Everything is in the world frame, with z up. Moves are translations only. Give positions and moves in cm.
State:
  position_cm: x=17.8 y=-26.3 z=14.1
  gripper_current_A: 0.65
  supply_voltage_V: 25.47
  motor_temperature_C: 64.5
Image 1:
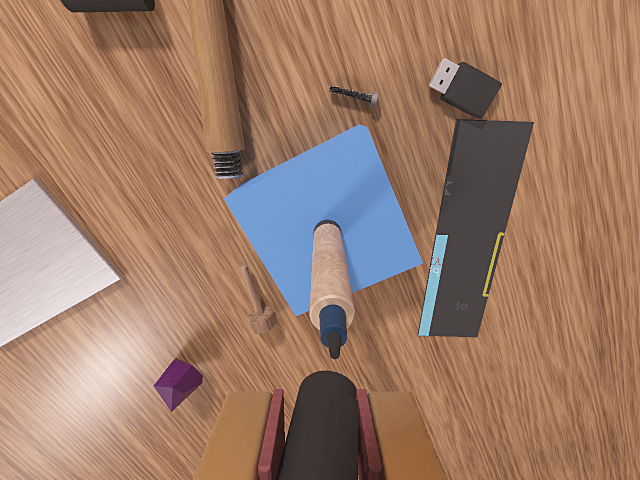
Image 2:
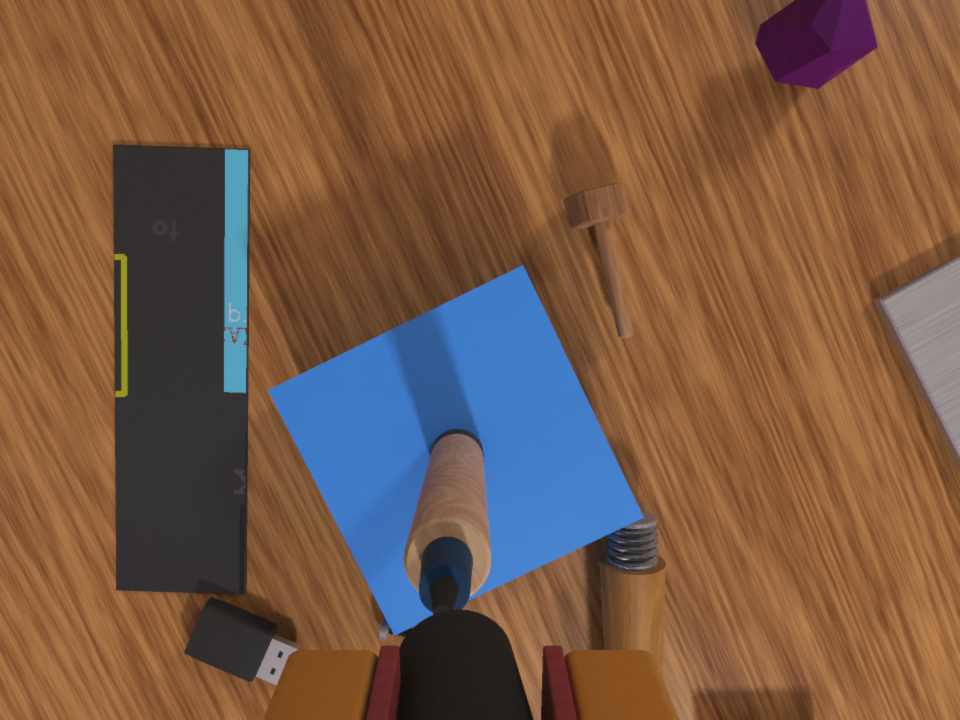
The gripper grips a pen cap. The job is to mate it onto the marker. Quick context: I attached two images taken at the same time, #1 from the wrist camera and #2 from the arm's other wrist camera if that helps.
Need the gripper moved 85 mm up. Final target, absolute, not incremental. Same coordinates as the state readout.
x=17.8 y=-26.3 z=22.6

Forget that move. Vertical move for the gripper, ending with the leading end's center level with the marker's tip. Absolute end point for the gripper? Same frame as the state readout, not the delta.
x=17.8 y=-26.3 z=12.9

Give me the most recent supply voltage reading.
25.47 V
